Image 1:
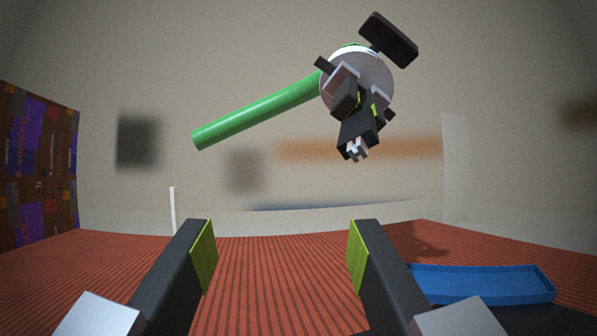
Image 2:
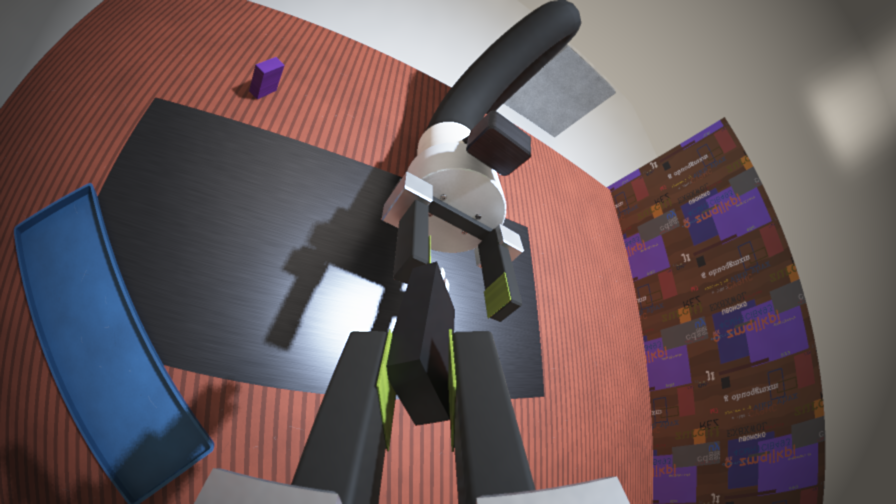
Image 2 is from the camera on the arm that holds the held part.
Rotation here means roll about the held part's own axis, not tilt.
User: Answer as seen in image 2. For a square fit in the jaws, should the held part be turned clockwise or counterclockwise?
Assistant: Clockwise

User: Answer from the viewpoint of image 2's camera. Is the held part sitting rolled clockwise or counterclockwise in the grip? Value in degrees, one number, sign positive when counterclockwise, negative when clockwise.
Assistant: 19

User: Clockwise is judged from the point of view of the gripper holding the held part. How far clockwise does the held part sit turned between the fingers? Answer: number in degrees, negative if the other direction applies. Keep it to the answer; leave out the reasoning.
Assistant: -19
